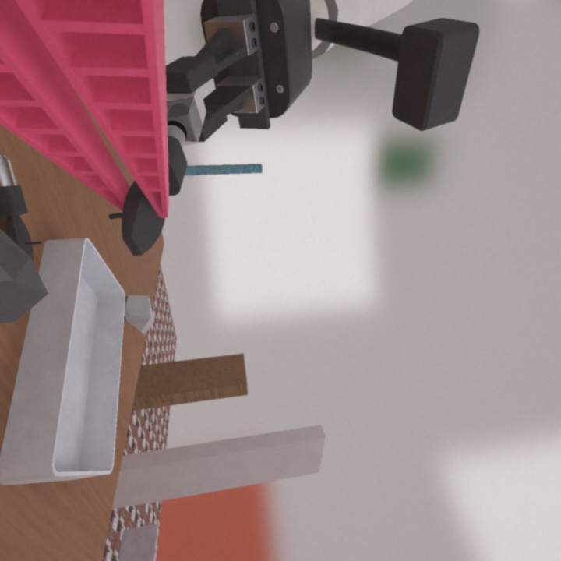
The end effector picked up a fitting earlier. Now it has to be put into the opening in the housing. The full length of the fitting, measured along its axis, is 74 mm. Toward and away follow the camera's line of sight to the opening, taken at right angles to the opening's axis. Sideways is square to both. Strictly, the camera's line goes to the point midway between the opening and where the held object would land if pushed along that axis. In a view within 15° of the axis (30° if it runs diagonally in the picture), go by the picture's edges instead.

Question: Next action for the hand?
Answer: It's lined up and straight, so guide it straight in.
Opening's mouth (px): (174, 132)
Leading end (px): (174, 134)
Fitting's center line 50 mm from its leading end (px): (149, 200)
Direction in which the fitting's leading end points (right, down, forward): [-0.03, -0.75, 0.66]
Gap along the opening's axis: 2 mm
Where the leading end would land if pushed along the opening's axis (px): (175, 132)
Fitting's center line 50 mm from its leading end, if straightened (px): (150, 200)
